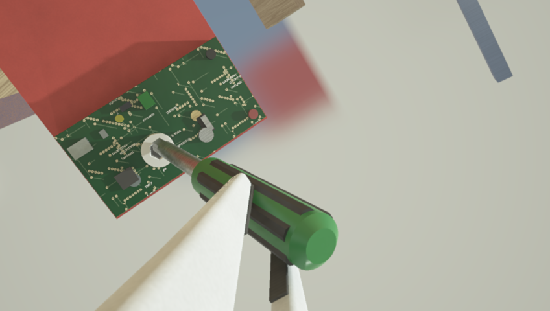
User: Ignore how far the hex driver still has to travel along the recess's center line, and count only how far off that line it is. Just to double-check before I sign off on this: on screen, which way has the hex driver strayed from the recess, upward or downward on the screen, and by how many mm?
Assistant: Upward, 2.9 mm
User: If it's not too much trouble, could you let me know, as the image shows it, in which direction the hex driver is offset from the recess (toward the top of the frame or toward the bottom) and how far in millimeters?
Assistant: Toward the top of the frame, 2.9 mm
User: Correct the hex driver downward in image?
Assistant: Yes
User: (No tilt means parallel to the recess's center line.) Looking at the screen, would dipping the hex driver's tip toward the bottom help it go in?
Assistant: Yes
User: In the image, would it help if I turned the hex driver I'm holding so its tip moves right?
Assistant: Yes
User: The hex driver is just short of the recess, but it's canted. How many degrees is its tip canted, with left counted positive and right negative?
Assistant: +16°
